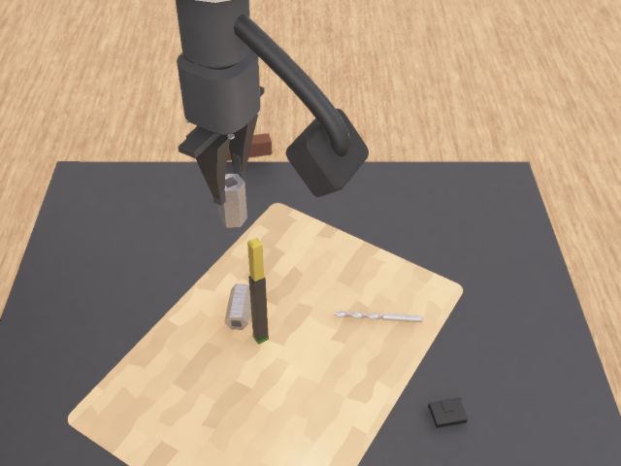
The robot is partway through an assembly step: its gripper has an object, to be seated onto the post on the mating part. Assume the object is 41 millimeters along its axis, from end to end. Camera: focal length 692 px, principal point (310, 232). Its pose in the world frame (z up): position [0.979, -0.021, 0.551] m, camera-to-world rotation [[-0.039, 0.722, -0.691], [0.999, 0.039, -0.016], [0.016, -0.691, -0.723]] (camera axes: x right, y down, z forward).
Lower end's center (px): (233, 219)
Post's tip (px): (254, 241)
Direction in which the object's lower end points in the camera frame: [-0.02, 0.69, 0.72]
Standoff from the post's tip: 4.2 mm
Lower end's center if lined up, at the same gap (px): (254, 238)
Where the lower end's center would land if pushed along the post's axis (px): (233, 222)
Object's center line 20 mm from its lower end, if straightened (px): (231, 201)
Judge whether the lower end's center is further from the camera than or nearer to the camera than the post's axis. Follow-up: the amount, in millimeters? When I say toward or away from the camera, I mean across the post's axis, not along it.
23.7 mm further
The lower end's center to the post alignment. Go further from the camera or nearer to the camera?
Nearer
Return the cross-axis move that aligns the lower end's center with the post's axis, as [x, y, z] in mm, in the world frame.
[20.8, 19.8, 0.0]
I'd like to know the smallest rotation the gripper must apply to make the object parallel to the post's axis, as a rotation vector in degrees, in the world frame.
[0, 0, 0]
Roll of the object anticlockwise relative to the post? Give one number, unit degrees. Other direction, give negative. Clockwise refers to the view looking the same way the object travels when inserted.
2
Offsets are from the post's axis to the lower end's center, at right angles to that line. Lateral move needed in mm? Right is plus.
16.2 mm
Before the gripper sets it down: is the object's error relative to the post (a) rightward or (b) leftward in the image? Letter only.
b
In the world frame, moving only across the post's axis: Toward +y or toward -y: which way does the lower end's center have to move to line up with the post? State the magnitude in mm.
19.8 mm +y
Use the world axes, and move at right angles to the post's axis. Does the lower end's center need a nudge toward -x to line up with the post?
No
